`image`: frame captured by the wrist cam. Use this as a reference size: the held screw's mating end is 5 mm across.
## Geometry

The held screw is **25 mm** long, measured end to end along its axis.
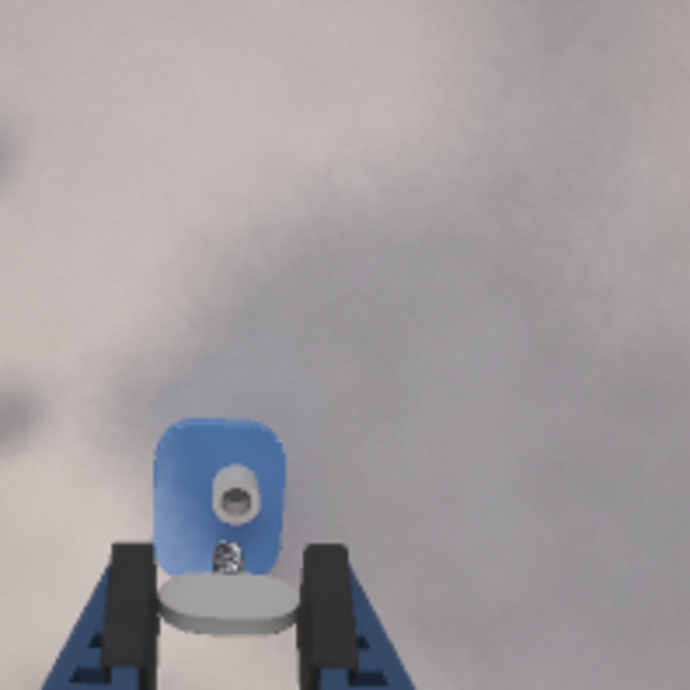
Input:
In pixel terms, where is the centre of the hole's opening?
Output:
(236, 502)
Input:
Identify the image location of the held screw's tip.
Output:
(227, 554)
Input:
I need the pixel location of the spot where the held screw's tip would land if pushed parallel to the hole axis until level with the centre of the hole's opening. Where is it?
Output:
(227, 495)
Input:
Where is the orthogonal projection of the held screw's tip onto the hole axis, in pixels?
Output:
(238, 561)
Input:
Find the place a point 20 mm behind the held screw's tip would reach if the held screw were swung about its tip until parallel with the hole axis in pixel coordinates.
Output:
(228, 611)
